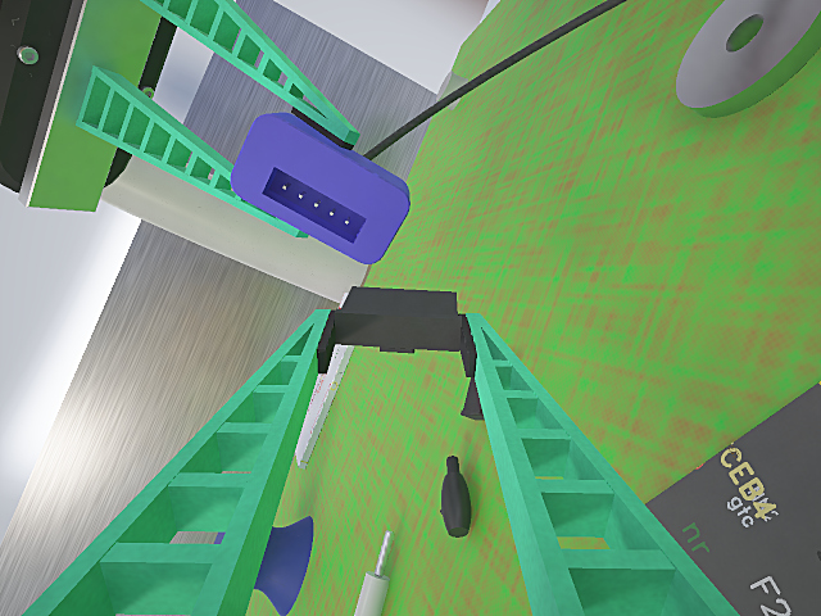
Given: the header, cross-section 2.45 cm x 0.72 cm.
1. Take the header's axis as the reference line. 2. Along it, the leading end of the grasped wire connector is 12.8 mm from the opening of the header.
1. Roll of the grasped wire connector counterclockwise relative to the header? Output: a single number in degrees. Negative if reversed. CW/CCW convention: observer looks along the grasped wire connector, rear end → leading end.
28
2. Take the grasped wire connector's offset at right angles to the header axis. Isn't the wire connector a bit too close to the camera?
No
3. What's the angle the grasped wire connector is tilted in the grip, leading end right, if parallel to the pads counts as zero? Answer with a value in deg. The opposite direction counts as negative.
4
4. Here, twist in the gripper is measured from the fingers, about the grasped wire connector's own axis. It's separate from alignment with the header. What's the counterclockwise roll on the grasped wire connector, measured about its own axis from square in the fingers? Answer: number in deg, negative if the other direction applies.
0
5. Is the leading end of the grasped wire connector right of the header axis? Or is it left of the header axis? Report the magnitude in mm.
right, 26.4 mm
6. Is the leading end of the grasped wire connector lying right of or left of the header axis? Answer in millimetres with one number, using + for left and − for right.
-26.4
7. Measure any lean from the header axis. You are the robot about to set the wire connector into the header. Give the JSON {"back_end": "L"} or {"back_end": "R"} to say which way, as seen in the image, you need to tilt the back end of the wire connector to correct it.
{"back_end": "R"}
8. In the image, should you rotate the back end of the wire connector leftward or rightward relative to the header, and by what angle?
Rightward, 4°
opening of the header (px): [315, 206]
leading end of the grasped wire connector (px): [403, 302]
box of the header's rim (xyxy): [261, 166, 366, 243]
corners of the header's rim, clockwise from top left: [274, 166], [366, 218], [353, 243], [261, 193]
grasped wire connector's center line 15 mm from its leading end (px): [398, 329]
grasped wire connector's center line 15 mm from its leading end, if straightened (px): [403, 329]
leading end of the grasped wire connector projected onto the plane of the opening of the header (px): [403, 283]
